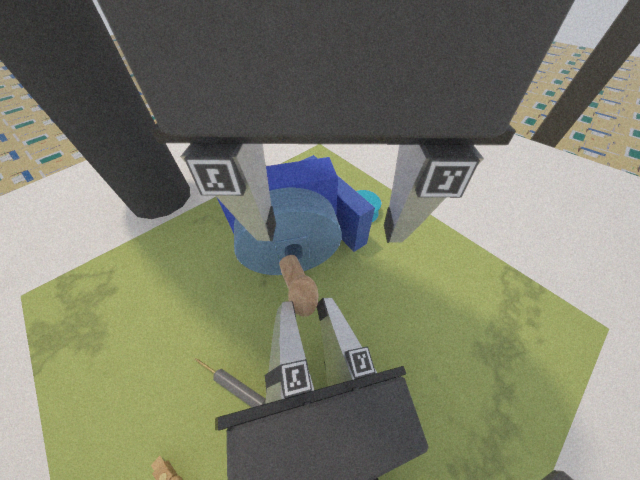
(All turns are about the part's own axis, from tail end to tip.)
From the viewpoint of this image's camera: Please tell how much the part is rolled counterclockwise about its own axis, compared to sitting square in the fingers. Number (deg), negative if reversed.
22
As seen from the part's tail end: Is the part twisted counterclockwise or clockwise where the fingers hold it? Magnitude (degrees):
Counterclockwise, 22°
